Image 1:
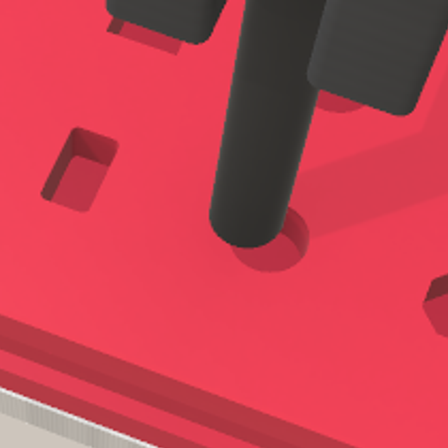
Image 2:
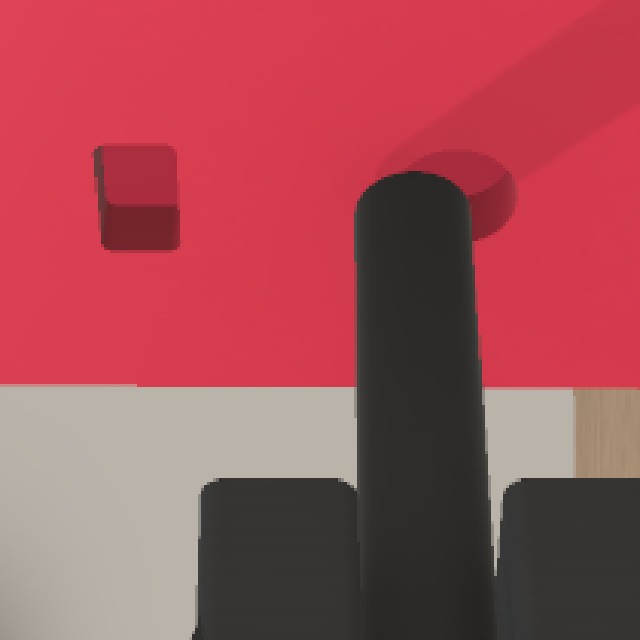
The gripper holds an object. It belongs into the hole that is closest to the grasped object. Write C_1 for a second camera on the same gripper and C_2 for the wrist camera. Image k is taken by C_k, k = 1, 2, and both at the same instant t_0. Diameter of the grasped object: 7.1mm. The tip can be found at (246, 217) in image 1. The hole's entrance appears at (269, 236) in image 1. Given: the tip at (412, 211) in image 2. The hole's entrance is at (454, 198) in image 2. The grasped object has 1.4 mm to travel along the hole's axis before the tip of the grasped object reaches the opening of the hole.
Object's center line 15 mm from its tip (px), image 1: (270, 106)
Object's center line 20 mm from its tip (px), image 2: (421, 452)
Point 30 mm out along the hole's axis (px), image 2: (477, 580)
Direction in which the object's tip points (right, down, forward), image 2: [0.08, -0.68, 0.73]
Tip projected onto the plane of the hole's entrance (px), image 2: (411, 196)
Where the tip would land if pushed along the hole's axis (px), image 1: (244, 226)
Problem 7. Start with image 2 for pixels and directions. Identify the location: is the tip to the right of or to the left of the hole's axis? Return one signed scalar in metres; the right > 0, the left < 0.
-0.0026
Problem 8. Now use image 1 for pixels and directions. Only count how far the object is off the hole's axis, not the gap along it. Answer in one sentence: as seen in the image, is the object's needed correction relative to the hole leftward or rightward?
Its needed correction is rightward.
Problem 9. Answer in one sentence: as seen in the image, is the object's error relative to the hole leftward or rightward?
Its error is leftward.
